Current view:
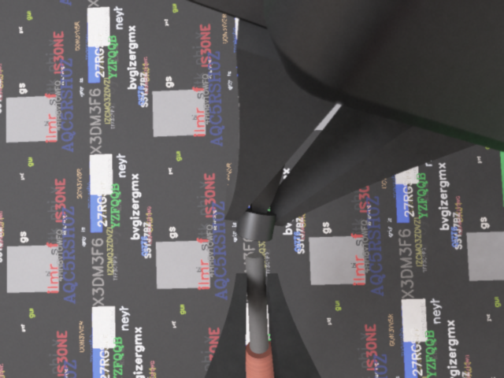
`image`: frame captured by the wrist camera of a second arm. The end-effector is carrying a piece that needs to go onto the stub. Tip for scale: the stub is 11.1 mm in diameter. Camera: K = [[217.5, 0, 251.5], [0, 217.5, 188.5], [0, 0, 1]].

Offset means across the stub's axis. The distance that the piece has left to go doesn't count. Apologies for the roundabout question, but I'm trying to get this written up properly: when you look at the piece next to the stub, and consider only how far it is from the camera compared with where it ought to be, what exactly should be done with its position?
Move it farther from the camera
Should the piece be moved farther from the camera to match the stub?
Yes
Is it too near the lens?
Yes
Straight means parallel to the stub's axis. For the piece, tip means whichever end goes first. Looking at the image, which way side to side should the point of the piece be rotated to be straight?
Right
